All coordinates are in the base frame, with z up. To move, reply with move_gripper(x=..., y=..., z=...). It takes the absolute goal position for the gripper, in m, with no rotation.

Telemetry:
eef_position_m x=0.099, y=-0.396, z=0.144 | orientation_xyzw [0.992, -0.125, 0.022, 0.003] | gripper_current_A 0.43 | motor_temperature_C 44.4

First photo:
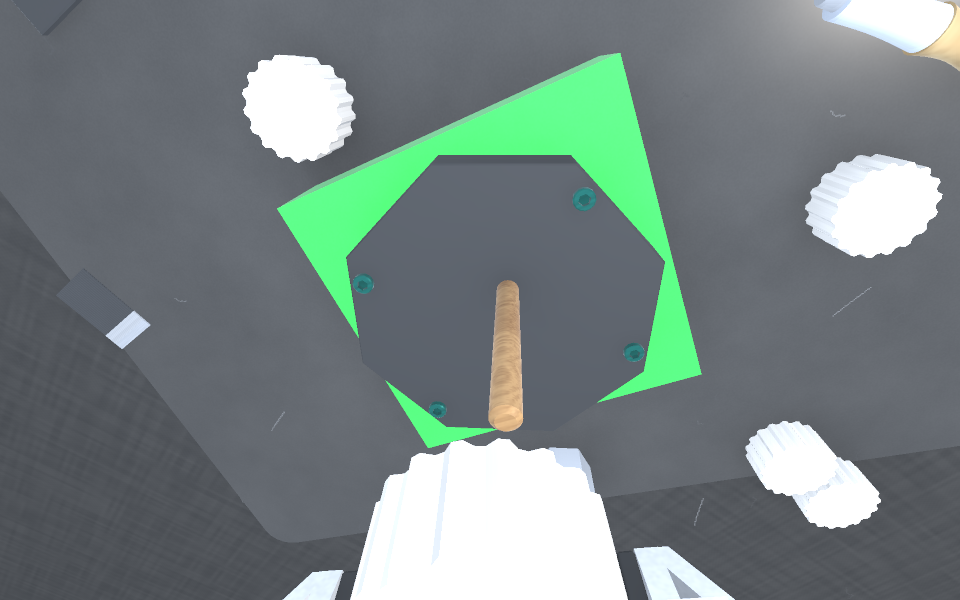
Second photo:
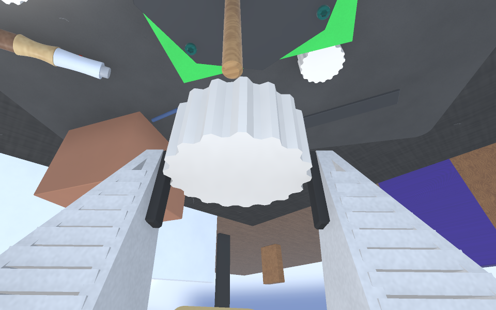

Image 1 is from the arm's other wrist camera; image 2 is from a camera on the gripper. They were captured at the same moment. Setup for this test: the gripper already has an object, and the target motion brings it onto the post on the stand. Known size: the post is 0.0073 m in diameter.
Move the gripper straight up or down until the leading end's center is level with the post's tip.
move_gripper(x=0.099, y=-0.396, z=0.120)
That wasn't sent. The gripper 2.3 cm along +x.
move_gripper(x=0.122, y=-0.396, z=0.144)
